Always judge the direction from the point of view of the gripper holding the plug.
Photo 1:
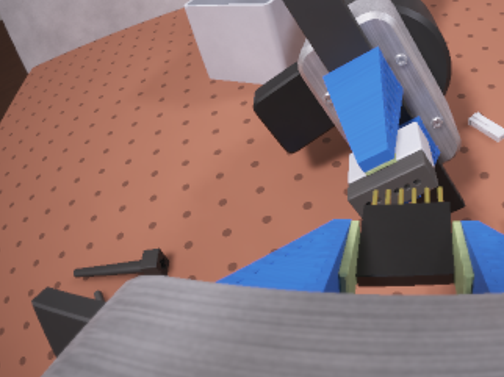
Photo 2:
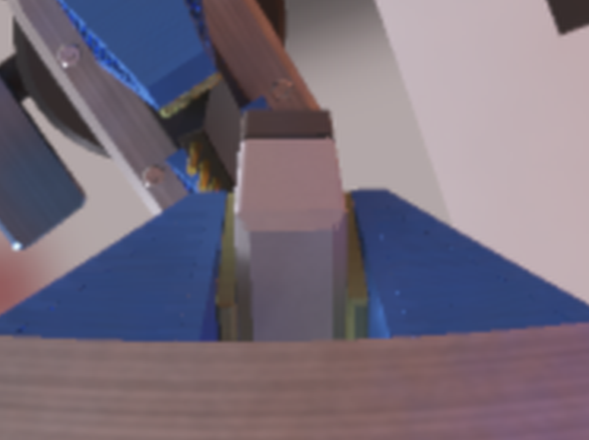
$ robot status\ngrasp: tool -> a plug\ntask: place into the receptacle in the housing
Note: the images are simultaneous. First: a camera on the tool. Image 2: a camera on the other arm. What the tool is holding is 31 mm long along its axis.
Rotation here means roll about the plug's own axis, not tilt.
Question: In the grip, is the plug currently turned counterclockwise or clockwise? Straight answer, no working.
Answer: counterclockwise
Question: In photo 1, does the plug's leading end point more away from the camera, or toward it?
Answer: away
